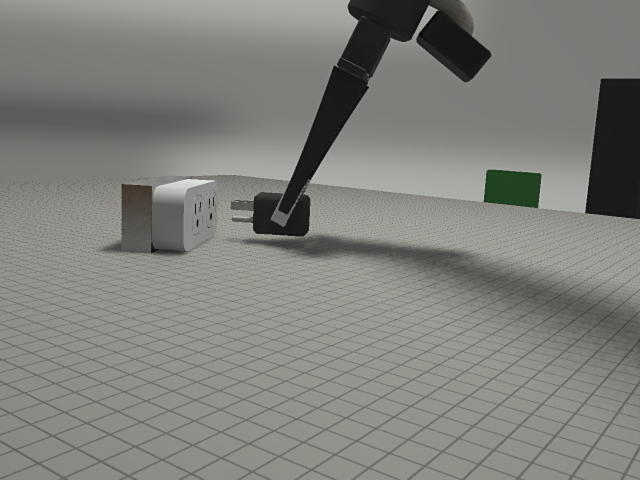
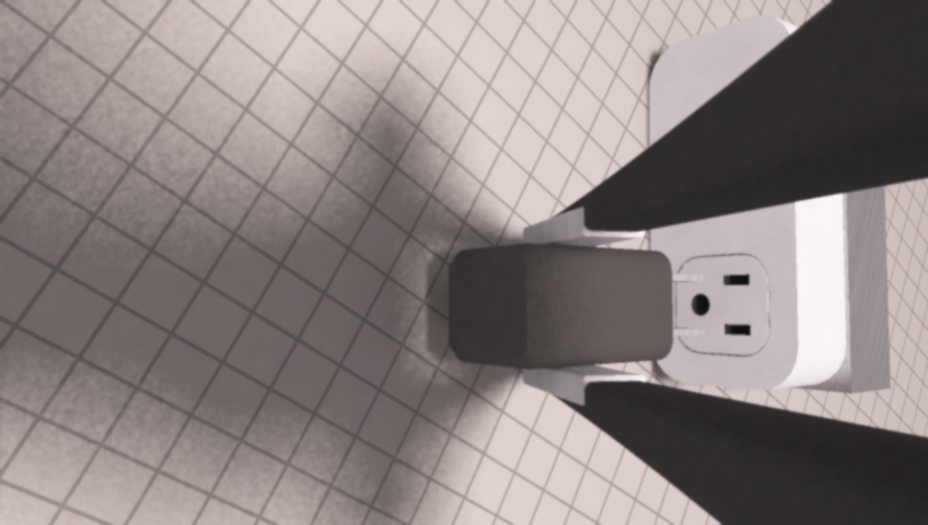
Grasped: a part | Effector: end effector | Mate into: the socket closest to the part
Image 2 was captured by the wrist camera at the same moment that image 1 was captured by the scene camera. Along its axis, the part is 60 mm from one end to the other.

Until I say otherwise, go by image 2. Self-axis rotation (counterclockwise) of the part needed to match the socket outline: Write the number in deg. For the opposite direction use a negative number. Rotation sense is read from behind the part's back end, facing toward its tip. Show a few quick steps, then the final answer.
Across its tip, its midline runs from (675, 276) to (676, 333)
Matched to the socket, that would run from (675, 276) to (676, 333)
So it's rolled about 0°
Final answer: 0
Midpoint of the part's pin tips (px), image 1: (232, 211)
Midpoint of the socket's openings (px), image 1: (211, 209)
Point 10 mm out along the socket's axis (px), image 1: (223, 209)
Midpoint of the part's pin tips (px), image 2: (676, 304)
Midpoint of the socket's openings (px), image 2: (719, 304)
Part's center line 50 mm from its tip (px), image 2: (522, 305)
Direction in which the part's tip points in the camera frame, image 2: [0.81, 0.03, 0.59]
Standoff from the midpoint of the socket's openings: 16.9 mm
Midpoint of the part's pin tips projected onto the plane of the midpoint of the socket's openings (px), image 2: (717, 305)
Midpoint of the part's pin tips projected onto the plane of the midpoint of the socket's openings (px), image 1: (211, 209)
